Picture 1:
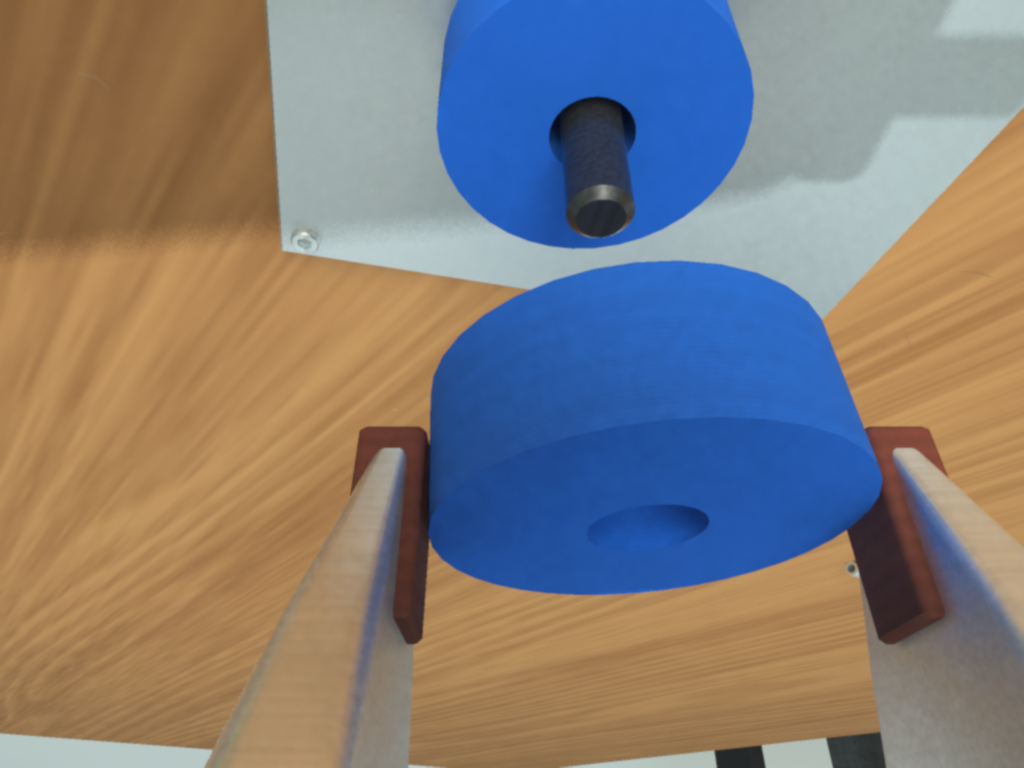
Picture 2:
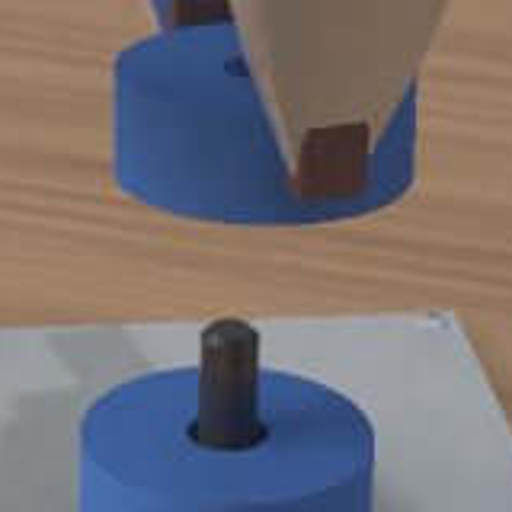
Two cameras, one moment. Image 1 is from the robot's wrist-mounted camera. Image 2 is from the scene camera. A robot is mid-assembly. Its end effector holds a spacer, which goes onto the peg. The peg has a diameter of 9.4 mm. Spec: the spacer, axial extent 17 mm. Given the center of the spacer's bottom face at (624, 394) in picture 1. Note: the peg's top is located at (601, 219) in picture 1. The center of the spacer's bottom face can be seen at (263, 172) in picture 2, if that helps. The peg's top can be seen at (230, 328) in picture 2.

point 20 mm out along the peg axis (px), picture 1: (613, 334)
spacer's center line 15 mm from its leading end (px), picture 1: (643, 509)
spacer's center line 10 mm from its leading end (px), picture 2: (264, 111)
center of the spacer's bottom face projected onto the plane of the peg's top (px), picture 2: (258, 319)
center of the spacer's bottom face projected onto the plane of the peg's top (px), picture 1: (608, 247)
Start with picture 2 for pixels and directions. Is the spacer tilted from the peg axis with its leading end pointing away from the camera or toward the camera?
toward
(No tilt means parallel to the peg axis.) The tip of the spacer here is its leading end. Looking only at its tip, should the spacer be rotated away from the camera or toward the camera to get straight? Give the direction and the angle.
Away from the camera, 3°
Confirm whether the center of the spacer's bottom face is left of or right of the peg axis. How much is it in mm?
right, 4.3 mm
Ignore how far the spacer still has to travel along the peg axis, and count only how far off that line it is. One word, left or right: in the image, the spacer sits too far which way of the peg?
right
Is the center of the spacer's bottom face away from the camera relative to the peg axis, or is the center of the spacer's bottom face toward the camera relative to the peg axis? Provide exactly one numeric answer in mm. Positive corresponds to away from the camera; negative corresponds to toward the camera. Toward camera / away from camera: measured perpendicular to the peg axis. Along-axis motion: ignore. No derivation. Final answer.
+3.4
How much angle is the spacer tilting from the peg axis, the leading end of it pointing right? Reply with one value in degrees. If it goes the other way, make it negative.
+1
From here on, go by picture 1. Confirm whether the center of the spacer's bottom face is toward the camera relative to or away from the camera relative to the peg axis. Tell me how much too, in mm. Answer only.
away, 5.5 mm
